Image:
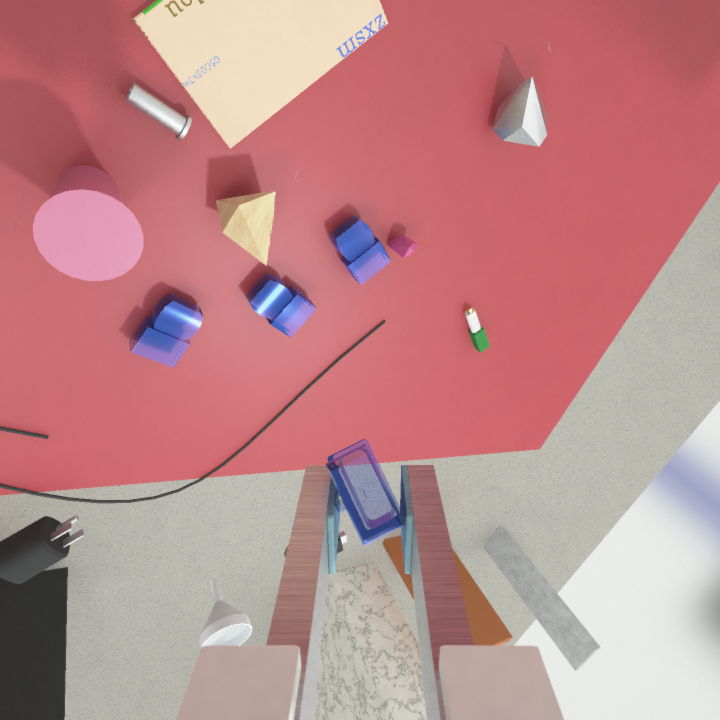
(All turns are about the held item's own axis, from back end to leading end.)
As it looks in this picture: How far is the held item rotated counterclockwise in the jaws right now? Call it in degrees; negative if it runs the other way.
26
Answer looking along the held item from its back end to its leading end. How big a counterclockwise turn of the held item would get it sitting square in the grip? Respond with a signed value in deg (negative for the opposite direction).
-26
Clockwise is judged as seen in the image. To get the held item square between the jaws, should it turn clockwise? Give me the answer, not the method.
Yes
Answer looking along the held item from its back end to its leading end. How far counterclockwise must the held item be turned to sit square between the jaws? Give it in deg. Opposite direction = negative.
-26
